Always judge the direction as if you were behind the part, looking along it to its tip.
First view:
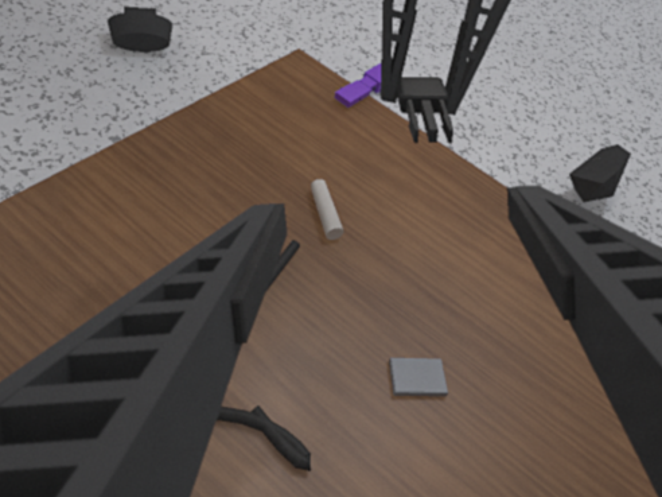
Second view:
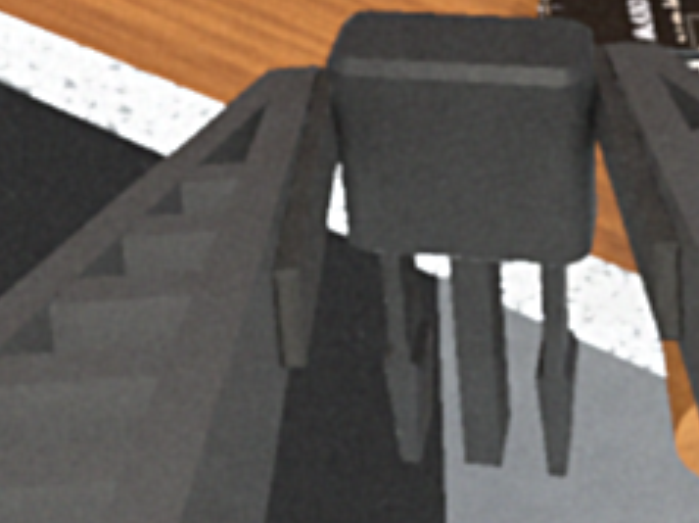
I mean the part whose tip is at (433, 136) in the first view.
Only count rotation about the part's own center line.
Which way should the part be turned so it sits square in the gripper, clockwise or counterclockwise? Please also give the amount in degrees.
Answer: Counterclockwise, 12 degrees
